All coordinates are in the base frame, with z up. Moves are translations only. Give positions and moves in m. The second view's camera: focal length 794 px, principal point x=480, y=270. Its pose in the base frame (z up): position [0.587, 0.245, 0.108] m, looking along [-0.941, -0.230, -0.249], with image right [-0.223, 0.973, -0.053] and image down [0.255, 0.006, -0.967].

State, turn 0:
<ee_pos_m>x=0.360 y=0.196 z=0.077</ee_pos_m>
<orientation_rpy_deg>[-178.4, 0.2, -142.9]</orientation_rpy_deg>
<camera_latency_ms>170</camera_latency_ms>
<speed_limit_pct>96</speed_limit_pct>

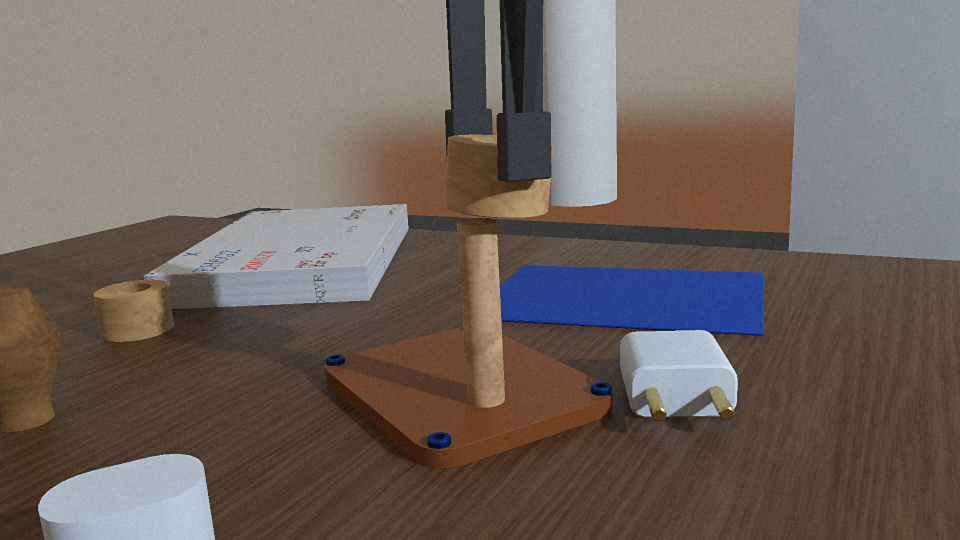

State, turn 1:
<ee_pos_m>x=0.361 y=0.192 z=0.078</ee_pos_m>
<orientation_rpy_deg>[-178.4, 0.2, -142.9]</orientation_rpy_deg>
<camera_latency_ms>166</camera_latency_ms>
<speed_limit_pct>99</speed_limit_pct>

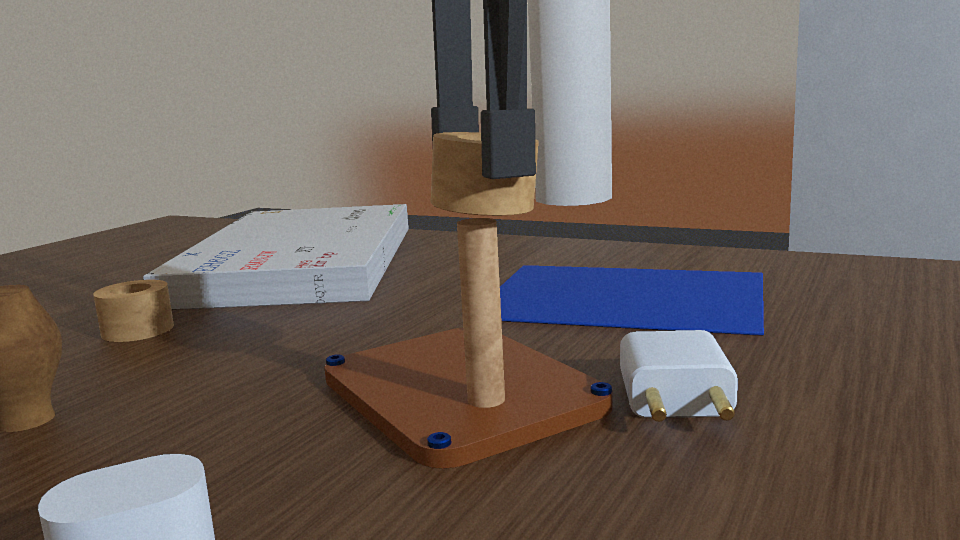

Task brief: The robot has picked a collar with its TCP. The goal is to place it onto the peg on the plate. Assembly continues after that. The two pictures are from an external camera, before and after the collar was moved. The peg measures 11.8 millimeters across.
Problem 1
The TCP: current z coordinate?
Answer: 0.078

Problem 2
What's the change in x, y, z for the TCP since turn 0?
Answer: x=0.001 y=-0.004 z=0.001

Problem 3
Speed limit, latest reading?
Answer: 99%
